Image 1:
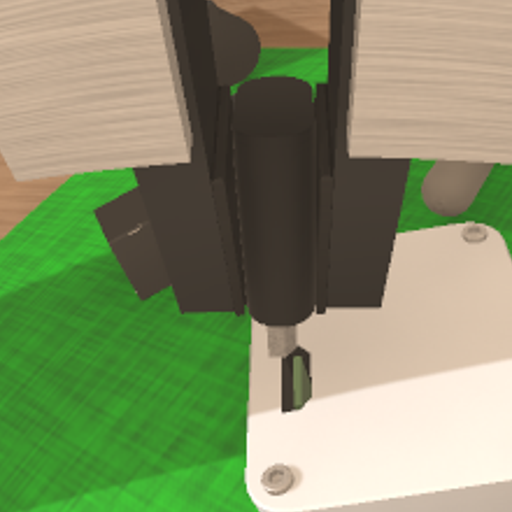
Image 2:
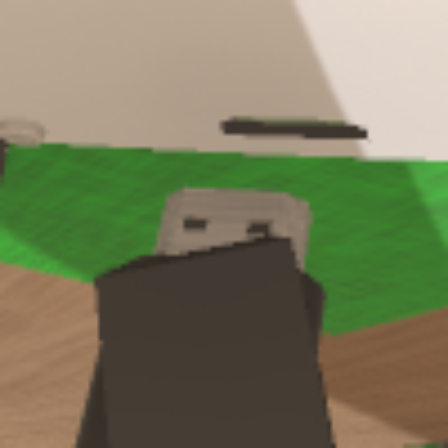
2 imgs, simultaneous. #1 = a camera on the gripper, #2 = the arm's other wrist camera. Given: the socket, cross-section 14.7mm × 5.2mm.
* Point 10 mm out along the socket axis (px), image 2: (281, 226)
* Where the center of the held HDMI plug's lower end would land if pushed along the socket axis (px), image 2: (247, 127)
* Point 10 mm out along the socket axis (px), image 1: (280, 336)
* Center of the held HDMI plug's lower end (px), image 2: (238, 200)
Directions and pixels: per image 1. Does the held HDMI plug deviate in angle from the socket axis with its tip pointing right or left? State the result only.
Left
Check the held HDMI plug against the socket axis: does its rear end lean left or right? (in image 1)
Right
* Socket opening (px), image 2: (292, 128)
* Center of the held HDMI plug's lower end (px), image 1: (282, 327)
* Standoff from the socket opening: 7.6 mm
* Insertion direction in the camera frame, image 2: [0.17, -0.88, 0.44]
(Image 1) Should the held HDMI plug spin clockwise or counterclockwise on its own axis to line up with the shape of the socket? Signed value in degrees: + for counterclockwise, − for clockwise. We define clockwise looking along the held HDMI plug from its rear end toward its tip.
0
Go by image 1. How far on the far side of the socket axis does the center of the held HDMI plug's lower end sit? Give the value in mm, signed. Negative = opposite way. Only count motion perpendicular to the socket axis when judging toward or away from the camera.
4.4
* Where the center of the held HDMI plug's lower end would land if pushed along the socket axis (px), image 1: (294, 358)
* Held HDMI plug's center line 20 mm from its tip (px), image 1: (278, 230)
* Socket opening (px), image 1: (296, 377)
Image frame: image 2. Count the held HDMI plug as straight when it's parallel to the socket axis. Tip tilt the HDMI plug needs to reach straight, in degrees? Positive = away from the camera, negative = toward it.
-14°
